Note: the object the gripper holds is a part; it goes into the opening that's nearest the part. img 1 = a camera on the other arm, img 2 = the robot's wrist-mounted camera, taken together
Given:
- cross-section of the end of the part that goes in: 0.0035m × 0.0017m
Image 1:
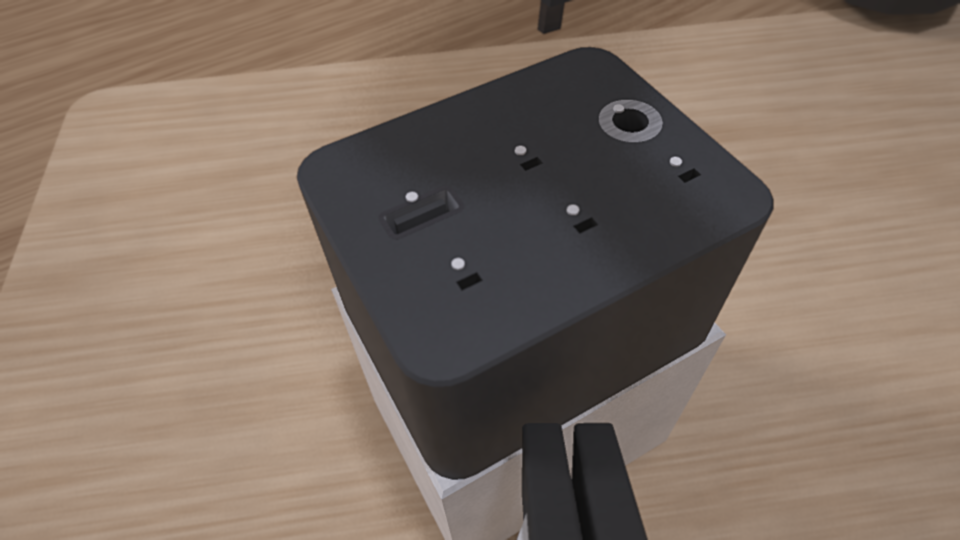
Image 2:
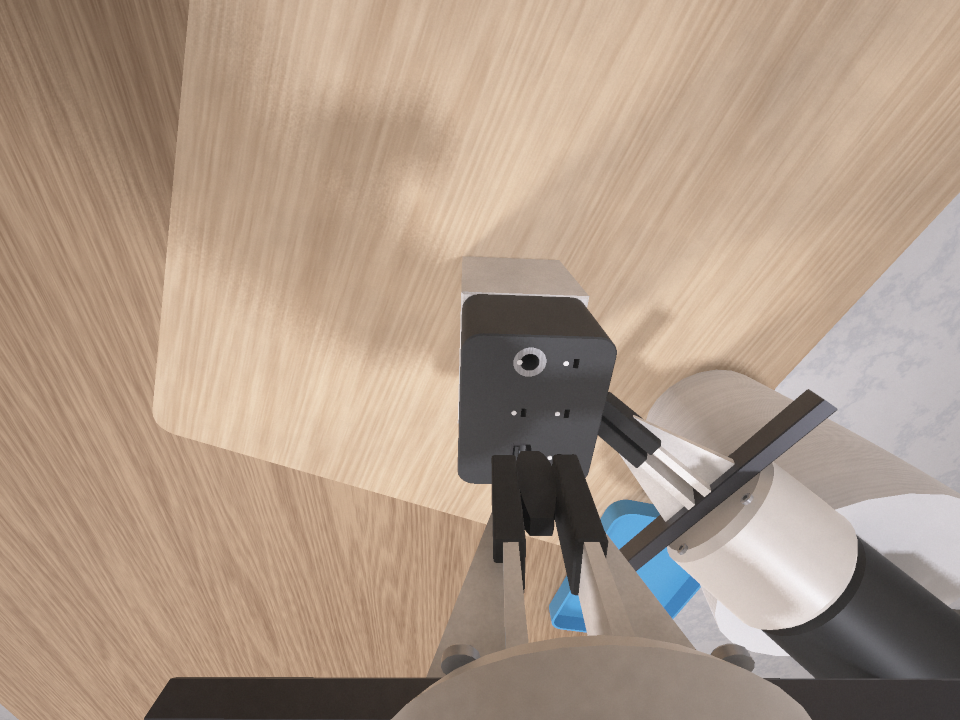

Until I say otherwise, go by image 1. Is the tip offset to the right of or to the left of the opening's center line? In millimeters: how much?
2 mm right
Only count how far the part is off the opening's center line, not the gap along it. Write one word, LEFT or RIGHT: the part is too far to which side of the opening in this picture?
RIGHT
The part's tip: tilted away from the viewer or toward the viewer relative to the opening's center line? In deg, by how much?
6° toward
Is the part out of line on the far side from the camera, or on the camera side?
On the far side from the camera, 4 mm.
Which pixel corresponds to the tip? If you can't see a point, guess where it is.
[549, 29]
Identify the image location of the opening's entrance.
[531, 163]
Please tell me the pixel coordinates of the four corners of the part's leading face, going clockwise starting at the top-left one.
[536, 30], [554, 24], [561, 29], [543, 35]
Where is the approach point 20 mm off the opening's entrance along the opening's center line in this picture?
[536, 73]
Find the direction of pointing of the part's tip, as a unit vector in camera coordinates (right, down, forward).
[-0.05, 0.66, 0.75]
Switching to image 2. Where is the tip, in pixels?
[527, 448]
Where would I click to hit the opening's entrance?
[523, 412]
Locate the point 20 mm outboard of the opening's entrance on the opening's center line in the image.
[530, 446]
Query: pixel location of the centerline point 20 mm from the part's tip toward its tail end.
[534, 489]
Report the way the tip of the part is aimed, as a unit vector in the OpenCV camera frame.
[0.01, -0.37, 0.93]
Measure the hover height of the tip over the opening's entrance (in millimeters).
25
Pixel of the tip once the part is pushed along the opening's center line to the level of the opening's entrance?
[518, 405]
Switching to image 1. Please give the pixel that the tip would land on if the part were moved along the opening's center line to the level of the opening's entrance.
[541, 149]
